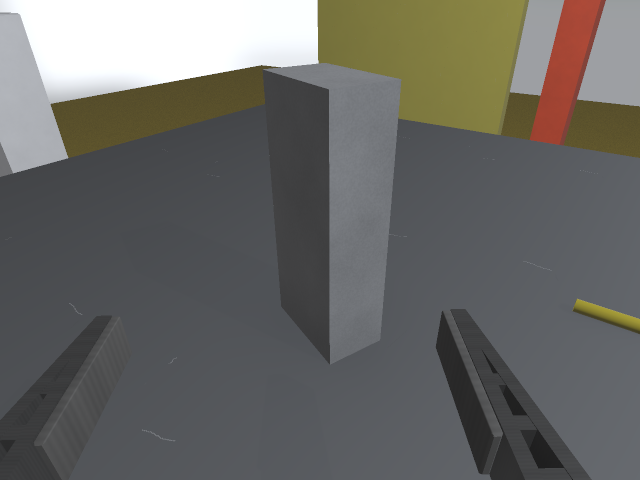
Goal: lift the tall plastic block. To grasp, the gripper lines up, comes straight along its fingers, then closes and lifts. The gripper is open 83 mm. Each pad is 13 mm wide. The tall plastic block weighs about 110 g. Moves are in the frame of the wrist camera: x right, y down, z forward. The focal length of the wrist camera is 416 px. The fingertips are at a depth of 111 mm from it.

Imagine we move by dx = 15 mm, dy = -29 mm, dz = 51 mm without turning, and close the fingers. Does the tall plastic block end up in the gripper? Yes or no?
Yes
